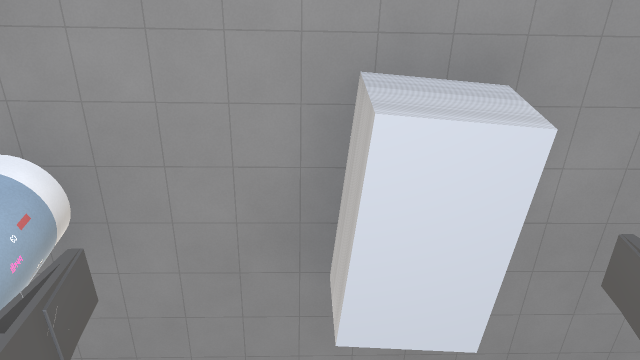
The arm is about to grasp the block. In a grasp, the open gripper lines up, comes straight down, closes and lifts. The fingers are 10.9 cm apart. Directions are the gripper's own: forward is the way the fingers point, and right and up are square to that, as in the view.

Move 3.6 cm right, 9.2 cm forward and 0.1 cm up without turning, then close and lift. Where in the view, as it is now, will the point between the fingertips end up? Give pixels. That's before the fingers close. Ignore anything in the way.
(427, 103)

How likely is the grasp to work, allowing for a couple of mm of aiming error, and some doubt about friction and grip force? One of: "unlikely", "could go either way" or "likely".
likely

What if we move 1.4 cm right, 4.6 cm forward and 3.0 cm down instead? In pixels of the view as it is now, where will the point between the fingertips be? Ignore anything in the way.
(380, 247)

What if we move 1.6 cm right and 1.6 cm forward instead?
(415, 222)

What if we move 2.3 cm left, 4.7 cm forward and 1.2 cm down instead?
(261, 202)

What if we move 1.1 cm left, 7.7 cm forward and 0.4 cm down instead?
(301, 135)

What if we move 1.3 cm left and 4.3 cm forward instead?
(293, 171)

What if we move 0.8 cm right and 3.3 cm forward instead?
(371, 188)
